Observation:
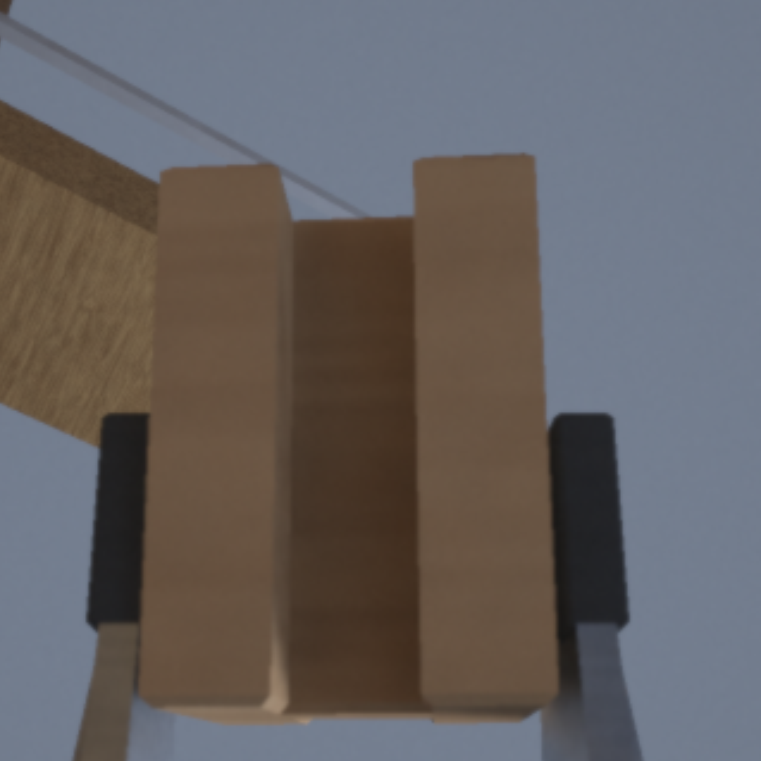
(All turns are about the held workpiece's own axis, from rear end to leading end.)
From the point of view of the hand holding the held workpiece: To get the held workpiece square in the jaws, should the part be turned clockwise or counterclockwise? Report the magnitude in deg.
clockwise, 4°
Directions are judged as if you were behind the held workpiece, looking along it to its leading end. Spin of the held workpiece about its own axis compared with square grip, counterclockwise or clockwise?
counterclockwise
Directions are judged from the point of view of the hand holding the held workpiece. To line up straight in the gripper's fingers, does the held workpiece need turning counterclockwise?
no
